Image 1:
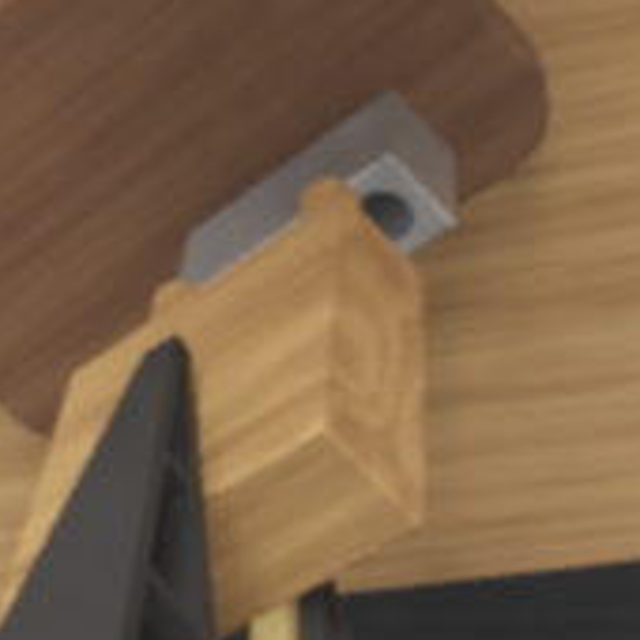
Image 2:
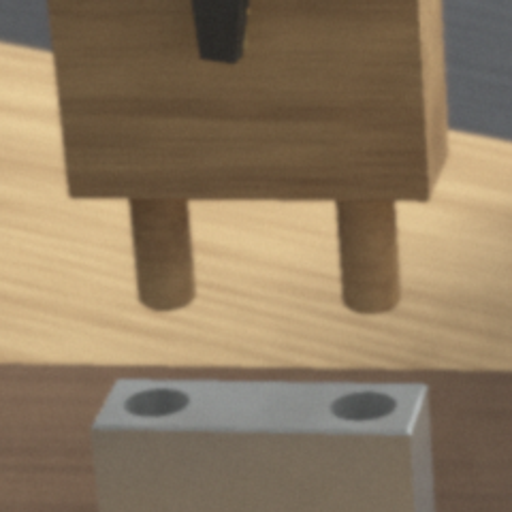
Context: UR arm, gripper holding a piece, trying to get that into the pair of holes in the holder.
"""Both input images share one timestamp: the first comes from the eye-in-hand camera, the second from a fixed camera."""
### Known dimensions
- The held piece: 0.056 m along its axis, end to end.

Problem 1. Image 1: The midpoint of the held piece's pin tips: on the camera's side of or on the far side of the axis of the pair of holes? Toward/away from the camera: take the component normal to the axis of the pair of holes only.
camera's side
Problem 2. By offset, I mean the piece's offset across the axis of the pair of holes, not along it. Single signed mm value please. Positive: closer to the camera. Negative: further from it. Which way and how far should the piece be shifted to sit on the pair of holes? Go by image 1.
-6
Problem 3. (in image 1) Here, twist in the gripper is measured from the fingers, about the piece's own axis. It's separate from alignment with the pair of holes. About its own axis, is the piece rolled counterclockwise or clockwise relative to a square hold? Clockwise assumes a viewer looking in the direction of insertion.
counterclockwise
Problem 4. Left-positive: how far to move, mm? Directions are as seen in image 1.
-7 mm
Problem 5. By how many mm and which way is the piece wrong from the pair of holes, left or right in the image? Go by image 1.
7 mm left
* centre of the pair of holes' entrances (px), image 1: (310, 266)
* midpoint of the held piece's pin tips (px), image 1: (254, 252)
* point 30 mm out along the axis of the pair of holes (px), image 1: (293, 412)
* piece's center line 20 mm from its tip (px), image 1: (238, 348)
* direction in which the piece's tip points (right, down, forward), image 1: [0.17, -0.41, 0.90]
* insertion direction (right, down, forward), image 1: [0.17, -0.41, 0.90]
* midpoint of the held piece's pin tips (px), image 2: (269, 303)
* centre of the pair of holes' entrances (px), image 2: (259, 404)
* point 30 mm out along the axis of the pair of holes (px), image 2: (239, 160)
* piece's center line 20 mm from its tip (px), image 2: (256, 141)
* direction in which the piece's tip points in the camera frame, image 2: [0.08, 0.88, 0.47]
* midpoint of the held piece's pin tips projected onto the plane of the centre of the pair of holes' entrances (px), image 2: (274, 369)
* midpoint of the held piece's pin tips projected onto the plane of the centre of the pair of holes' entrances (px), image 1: (260, 216)
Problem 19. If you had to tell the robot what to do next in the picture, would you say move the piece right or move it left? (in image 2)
I'd say move it left.
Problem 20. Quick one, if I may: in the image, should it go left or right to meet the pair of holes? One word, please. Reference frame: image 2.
left
